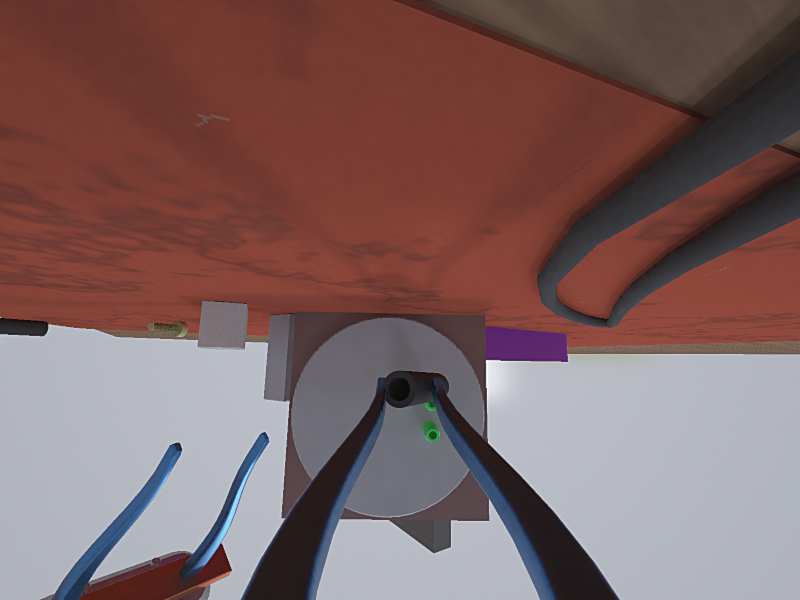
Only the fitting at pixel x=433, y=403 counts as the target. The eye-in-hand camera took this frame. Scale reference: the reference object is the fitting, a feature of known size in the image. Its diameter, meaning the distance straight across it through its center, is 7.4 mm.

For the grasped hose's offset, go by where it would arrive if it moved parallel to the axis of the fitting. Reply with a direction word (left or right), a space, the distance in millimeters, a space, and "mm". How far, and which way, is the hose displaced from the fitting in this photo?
right 1 mm

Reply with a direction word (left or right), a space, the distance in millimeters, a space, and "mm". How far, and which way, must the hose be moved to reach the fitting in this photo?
left 1 mm

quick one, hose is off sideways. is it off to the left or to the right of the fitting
to the right

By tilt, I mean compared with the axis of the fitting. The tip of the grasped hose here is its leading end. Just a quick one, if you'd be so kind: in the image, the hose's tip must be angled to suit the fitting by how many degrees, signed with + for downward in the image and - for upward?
-3°

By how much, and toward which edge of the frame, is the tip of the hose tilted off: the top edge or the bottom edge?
3° toward the bottom edge

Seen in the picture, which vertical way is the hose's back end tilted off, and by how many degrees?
Up, 3°

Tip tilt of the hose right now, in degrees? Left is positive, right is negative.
-22°

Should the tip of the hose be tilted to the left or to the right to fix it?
The tip should be tilted to the left.

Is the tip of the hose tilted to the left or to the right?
The tip is tilted to the right.

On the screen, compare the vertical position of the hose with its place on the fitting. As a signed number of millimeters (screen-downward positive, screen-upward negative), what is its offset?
-8 mm

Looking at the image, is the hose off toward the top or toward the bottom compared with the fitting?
It's off toward the top of the image.

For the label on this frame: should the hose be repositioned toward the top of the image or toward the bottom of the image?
Bottom
